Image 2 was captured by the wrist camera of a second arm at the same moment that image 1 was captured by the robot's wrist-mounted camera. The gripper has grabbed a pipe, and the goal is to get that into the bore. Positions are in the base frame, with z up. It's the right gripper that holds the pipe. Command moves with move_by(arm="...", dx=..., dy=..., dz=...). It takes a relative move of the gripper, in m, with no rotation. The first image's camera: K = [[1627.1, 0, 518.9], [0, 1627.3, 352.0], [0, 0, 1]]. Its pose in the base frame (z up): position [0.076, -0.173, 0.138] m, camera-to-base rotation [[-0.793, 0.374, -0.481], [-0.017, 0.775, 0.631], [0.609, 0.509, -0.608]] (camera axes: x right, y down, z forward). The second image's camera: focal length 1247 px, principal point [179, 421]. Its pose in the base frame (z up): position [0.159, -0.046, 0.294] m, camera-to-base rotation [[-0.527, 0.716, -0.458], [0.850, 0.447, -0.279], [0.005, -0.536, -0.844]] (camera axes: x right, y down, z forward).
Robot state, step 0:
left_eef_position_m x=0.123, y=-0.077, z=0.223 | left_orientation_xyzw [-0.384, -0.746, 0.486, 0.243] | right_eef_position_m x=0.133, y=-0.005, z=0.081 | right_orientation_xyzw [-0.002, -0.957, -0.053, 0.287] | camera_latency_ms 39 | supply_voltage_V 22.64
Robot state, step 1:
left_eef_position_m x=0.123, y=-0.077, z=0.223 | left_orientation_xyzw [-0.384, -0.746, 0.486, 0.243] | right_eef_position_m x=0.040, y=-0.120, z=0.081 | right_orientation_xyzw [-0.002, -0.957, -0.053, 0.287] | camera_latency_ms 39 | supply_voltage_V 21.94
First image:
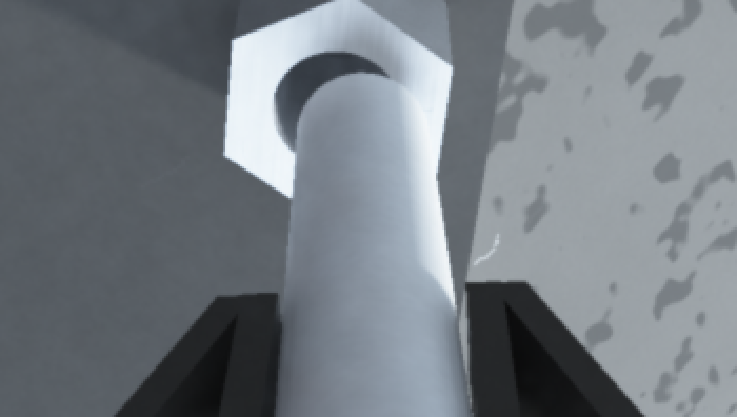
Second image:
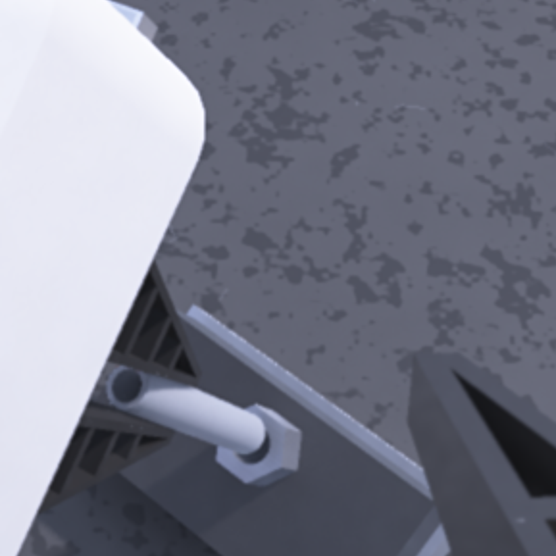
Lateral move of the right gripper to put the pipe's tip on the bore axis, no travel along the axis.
move_by(arm="right", dx=0.002, dy=0.000, dz=-0.001)
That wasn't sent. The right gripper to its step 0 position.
move_by(arm="right", dx=0.093, dy=0.115, dz=0.000)
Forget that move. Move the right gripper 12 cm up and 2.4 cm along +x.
move_by(arm="right", dx=0.024, dy=0.000, dz=0.120)
